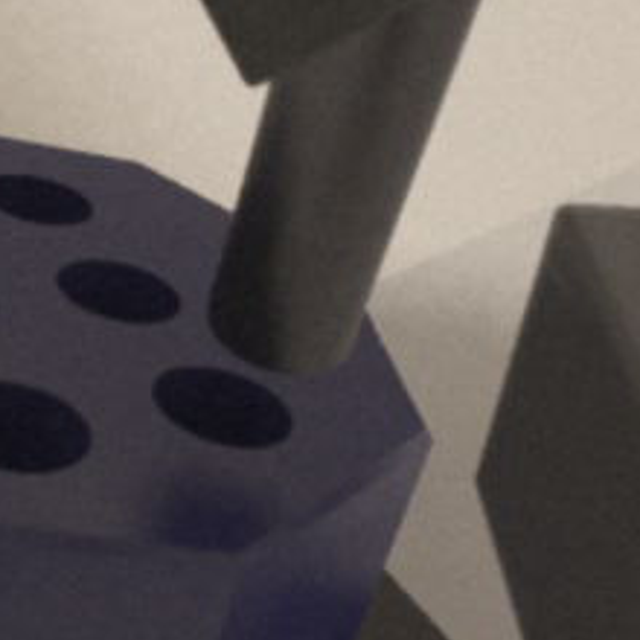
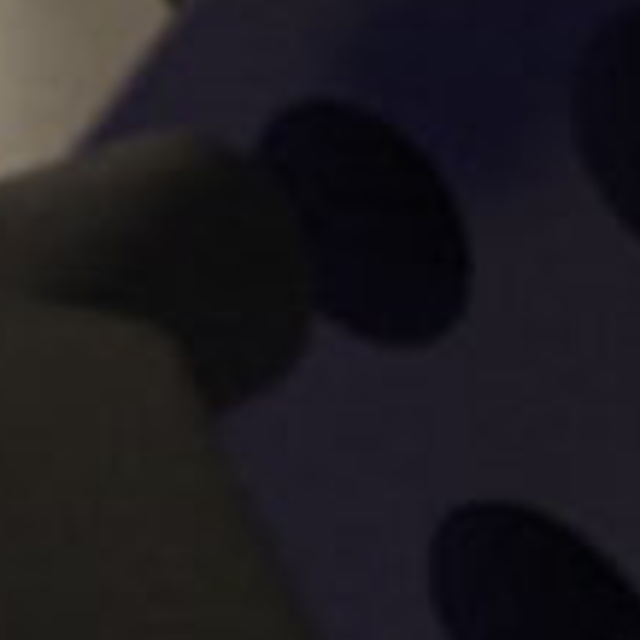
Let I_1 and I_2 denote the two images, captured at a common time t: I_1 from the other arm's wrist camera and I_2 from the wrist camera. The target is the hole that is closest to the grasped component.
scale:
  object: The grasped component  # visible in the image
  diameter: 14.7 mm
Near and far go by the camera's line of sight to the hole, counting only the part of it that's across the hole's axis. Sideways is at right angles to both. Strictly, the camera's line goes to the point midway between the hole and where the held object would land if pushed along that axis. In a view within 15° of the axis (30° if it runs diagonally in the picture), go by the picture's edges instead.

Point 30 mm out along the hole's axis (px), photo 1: (305, 139)
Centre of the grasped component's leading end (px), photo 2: (197, 264)
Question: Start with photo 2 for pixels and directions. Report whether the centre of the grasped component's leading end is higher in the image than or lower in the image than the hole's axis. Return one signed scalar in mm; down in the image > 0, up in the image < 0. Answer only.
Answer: -3
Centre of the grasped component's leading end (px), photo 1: (279, 323)
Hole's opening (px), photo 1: (222, 405)
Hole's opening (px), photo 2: (355, 223)
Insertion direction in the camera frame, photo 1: [-0.24, 0.88, 0.41]
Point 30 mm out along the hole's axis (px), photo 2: (3, 480)
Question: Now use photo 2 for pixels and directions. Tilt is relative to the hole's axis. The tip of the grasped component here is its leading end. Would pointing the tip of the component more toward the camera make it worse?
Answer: No
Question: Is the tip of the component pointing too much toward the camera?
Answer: No
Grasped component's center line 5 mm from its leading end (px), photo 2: (143, 285)
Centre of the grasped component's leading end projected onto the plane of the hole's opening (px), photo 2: (315, 183)
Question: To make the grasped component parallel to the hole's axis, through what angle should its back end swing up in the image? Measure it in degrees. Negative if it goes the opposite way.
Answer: -7.3
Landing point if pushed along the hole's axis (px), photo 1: (248, 419)
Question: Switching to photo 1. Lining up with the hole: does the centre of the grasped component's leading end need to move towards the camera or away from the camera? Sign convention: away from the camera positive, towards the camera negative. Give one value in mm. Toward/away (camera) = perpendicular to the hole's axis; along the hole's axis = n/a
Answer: 1
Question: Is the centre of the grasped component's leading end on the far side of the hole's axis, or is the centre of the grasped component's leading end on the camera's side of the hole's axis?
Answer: Camera's side
